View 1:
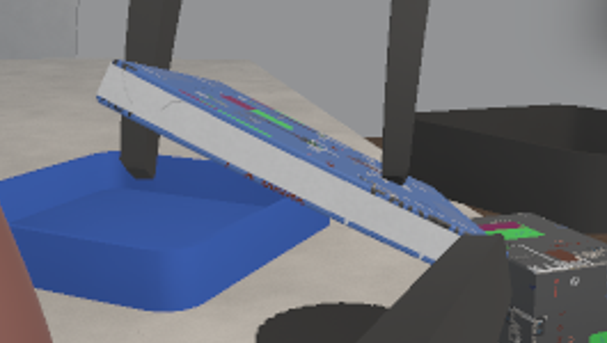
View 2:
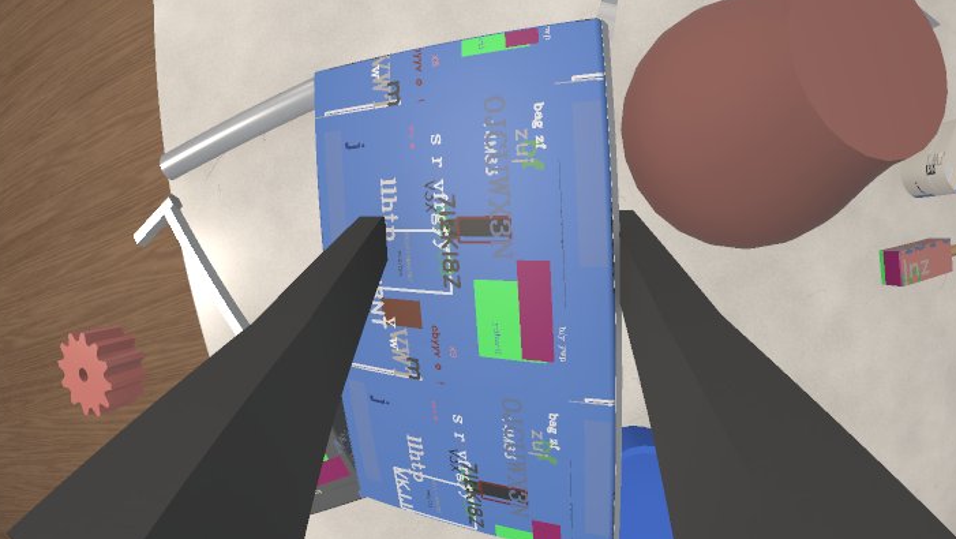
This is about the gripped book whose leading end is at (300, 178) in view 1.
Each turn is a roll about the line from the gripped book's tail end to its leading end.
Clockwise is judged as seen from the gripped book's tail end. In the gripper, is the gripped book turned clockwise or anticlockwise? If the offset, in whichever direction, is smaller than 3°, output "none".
anticlockwise

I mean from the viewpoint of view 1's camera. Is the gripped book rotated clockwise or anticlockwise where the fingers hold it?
clockwise

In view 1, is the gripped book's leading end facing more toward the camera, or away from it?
toward

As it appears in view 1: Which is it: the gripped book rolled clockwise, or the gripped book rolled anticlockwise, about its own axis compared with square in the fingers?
clockwise
